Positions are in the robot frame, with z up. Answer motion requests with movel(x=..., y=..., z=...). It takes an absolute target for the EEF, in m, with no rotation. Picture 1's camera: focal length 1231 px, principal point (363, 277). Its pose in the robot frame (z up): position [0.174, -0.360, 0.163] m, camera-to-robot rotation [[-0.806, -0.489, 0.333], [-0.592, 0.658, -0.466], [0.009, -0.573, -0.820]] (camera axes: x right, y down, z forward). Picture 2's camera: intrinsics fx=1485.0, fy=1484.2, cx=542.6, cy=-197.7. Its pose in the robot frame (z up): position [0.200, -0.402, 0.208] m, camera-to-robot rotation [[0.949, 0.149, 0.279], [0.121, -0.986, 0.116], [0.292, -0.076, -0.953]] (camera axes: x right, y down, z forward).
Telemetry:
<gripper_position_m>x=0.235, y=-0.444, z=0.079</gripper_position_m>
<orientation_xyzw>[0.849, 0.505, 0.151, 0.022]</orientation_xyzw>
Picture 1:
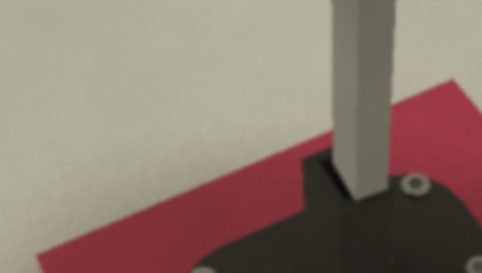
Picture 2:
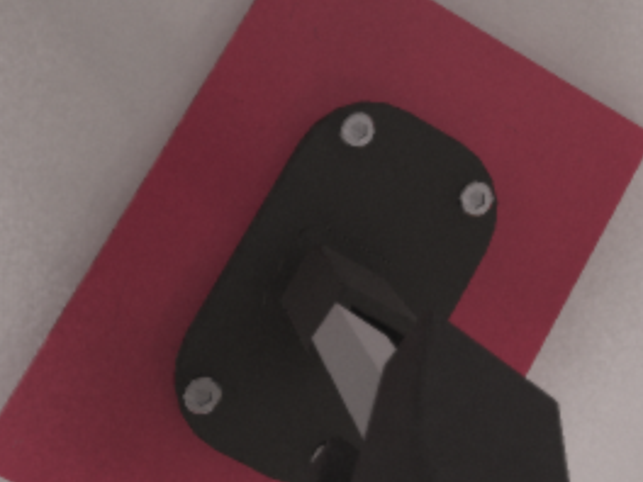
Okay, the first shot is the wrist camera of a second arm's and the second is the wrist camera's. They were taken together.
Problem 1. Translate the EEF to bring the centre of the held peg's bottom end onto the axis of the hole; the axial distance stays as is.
movel(x=0.238, y=-0.445, z=0.079)

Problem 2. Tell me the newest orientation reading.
[0.849, 0.505, 0.151, 0.022]

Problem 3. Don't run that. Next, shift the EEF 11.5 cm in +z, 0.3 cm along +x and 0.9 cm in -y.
movel(x=0.238, y=-0.453, z=0.194)
